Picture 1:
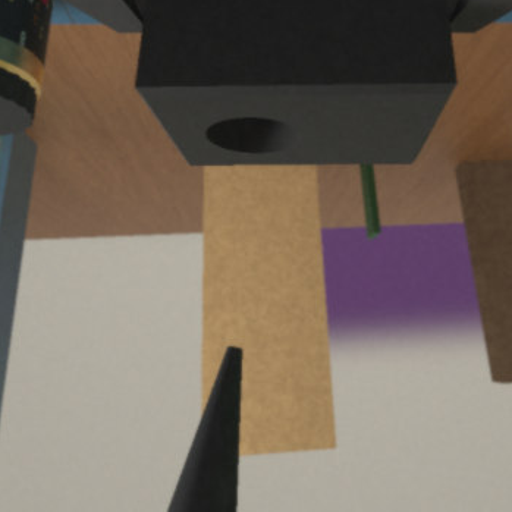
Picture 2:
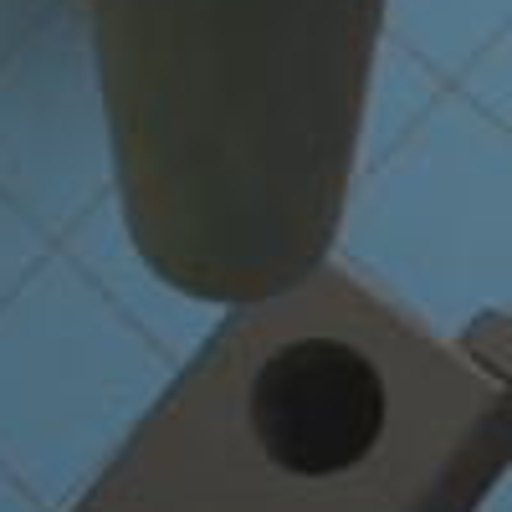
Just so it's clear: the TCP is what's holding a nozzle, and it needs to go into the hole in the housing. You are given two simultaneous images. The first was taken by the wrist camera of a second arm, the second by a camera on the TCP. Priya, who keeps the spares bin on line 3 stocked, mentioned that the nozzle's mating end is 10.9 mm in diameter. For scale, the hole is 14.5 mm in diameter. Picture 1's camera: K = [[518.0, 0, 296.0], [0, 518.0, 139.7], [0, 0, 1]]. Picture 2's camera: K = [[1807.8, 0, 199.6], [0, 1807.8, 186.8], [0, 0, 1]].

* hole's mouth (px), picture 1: x=253, y=136
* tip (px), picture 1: x=235, y=347
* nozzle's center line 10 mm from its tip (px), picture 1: x=219, y=428
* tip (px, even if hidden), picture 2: x=231, y=291
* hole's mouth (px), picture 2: x=316, y=406
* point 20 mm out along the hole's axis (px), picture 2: x=278, y=364
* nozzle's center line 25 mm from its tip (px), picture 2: x=232, y=207
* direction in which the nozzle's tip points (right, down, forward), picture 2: [0.01, 0.31, 0.95]
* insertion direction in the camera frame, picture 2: [0.23, 0.31, 0.92]
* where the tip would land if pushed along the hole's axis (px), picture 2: x=293, y=363
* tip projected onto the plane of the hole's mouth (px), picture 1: x=243, y=147
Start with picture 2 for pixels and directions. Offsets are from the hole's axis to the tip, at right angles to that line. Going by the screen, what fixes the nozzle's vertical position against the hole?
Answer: Bring it lower
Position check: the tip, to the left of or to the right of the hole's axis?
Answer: left
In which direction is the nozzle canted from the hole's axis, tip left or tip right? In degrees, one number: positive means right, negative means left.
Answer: -13
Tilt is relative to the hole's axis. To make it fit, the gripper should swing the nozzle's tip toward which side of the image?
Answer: Right
